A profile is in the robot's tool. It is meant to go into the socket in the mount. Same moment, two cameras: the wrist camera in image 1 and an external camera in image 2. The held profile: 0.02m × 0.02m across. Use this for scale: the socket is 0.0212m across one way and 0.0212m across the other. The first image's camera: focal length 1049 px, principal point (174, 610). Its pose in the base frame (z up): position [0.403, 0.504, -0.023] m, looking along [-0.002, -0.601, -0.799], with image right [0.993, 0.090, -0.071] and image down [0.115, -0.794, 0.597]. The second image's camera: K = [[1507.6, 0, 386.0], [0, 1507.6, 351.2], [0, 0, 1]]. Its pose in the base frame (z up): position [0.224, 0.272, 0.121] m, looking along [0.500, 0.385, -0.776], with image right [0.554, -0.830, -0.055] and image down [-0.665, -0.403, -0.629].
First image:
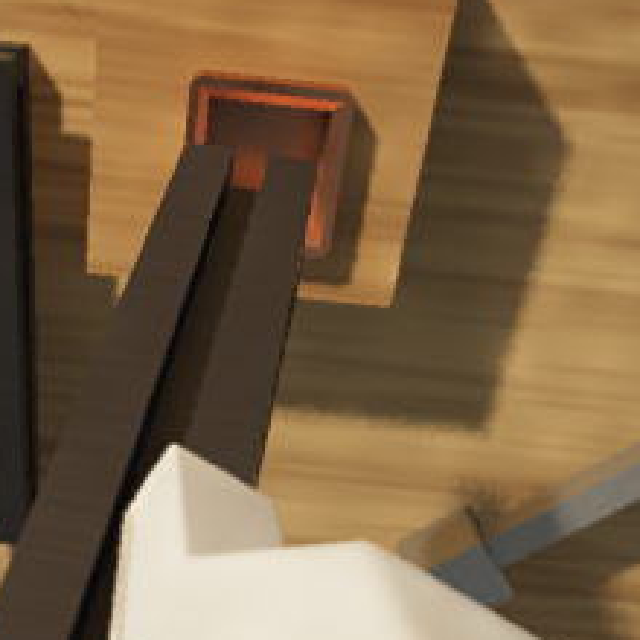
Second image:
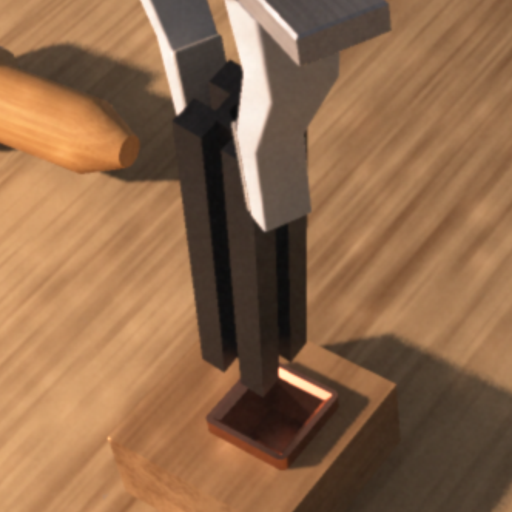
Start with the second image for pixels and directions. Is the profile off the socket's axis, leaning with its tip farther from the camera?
yes
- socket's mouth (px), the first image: (261, 170)
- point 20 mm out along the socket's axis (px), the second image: (263, 362)
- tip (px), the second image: (254, 350)

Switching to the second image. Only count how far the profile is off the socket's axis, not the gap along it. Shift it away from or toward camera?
Away

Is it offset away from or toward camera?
Toward
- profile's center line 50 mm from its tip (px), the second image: (248, 251)
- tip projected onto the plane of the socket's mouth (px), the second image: (266, 412)
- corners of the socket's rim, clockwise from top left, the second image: (264, 366), (324, 396), (280, 448), (219, 416)
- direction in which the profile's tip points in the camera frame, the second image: [-0.05, 0.47, 0.88]
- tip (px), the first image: (244, 216)

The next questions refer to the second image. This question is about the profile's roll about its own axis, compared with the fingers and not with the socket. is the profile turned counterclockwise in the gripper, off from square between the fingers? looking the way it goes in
yes

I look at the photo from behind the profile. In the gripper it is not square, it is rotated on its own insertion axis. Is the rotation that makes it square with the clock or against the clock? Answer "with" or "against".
with
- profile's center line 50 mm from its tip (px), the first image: (187, 408)

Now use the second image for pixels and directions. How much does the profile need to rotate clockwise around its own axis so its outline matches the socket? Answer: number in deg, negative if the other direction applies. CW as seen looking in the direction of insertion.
0

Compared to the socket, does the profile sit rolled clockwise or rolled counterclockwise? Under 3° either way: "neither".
neither
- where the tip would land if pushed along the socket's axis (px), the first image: (247, 169)
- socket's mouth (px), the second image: (272, 406)
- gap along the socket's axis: 27.6 mm
